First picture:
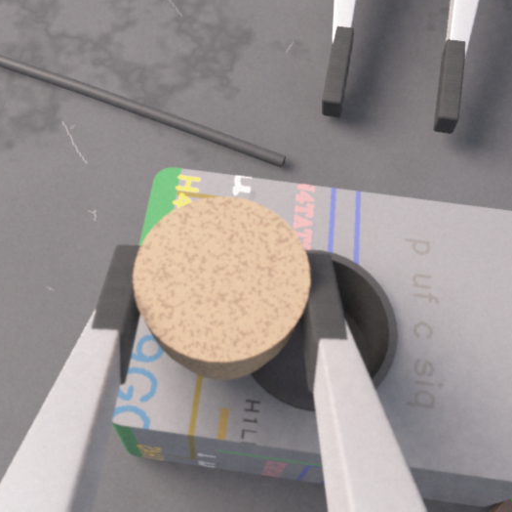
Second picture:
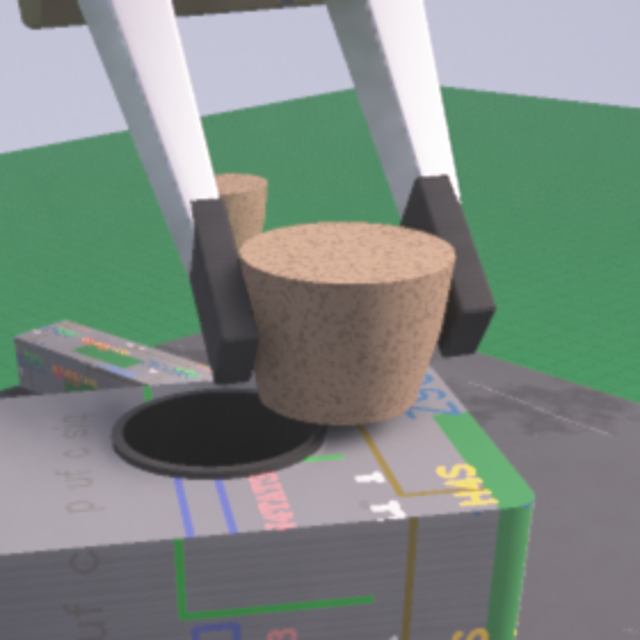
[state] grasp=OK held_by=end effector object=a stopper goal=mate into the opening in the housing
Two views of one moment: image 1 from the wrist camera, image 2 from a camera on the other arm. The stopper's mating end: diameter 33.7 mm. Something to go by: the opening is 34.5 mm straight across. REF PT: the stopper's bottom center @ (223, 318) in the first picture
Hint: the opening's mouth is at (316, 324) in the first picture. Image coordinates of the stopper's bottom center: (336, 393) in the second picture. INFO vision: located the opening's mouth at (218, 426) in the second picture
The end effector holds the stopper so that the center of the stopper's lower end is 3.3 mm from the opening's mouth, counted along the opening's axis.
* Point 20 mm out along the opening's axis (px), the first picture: (328, 293)
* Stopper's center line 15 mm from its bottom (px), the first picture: (222, 292)
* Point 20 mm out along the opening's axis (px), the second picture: (214, 315)
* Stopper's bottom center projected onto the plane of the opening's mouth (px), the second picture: (336, 410)
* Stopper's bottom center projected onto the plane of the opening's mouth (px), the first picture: (222, 322)
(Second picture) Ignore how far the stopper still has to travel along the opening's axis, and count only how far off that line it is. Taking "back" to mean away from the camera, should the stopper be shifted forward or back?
forward
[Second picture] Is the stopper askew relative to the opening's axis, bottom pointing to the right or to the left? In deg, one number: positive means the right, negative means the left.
-2.1
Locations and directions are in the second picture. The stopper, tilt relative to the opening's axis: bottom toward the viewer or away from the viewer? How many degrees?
1.1° away
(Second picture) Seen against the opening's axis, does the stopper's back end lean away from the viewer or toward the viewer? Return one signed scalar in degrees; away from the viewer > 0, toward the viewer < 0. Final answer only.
-1.1
